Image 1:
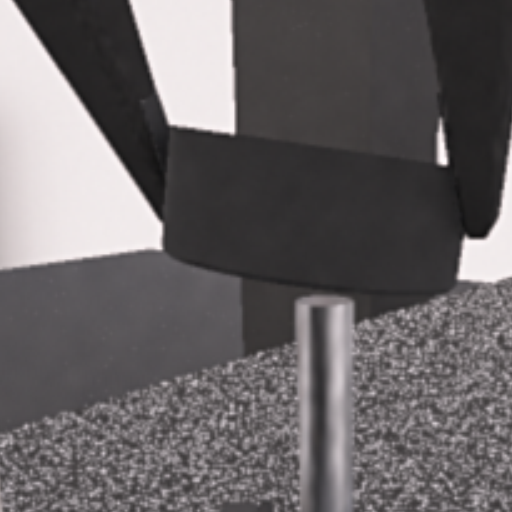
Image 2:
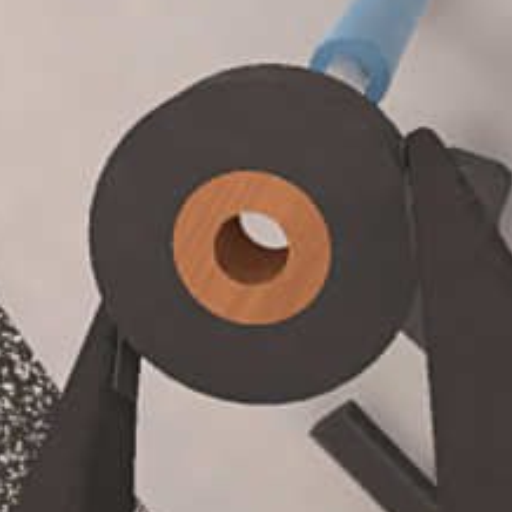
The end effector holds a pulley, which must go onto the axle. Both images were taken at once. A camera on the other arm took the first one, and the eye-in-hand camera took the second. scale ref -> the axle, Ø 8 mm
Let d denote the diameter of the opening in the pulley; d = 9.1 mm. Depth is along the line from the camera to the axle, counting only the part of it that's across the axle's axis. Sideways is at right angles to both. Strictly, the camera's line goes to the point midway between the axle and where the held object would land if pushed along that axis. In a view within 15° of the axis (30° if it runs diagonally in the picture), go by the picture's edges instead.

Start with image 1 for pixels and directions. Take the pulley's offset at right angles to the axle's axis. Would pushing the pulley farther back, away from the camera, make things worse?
No
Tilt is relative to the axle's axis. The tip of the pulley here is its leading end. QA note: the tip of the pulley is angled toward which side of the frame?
Left
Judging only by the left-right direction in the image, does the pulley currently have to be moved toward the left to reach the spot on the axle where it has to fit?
No
